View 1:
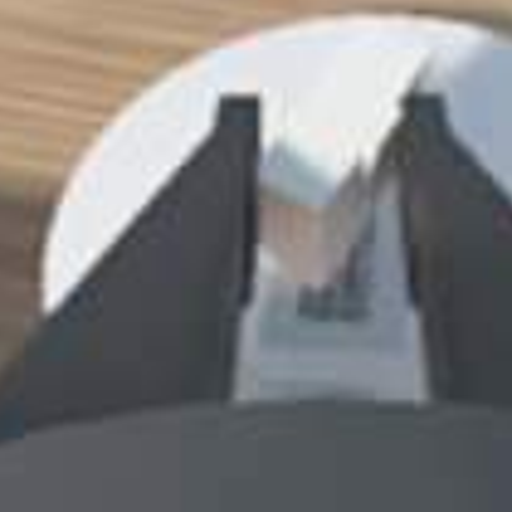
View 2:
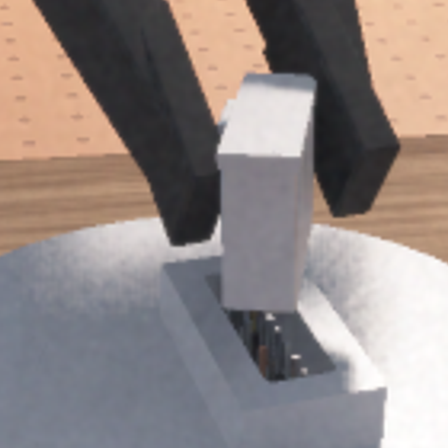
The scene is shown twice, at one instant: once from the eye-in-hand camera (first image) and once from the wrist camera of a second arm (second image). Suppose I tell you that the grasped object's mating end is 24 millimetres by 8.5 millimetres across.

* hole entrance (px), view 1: [339, 240]
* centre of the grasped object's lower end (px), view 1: [339, 203]
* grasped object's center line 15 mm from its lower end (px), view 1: [341, 133]
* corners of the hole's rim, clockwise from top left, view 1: [311, 163], [378, 166], [370, 323], [296, 319]
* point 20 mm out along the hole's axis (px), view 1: [340, 142]
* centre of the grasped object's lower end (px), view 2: [269, 262]
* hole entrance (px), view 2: [267, 320]
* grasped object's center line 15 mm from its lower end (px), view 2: [270, 147]
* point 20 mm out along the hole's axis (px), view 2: [274, 174]
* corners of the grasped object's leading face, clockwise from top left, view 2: [246, 217], [313, 221], [296, 314], [220, 310]
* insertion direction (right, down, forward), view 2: [-0.04, 0.92, 0.38]
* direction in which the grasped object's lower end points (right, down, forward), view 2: [-0.01, 0.95, 0.32]
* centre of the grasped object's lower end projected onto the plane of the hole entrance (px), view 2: [267, 320]
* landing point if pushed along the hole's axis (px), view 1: [339, 241]
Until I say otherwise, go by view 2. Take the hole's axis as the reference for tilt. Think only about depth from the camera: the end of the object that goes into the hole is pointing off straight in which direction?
Toward the camera
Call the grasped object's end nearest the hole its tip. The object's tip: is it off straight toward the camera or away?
Toward, by 3°.
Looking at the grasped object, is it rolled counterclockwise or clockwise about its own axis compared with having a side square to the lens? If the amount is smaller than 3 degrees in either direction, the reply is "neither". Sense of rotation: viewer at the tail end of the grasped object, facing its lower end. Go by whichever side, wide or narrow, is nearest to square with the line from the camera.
clockwise
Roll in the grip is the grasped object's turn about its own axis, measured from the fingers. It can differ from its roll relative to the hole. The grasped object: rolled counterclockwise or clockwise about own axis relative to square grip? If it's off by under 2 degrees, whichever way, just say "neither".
clockwise
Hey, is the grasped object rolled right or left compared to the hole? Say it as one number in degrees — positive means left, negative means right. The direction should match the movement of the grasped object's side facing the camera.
26
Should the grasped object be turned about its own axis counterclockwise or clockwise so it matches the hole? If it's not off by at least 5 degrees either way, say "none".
counterclockwise
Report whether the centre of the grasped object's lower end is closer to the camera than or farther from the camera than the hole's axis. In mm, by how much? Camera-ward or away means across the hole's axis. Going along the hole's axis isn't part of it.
farther, 0.1 mm
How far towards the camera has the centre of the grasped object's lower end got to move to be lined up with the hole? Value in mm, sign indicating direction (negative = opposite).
0.1
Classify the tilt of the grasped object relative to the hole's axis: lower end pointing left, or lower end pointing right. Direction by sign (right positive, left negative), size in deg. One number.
2
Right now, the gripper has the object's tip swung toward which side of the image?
Right
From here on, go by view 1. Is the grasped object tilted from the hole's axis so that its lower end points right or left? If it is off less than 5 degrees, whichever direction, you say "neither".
neither
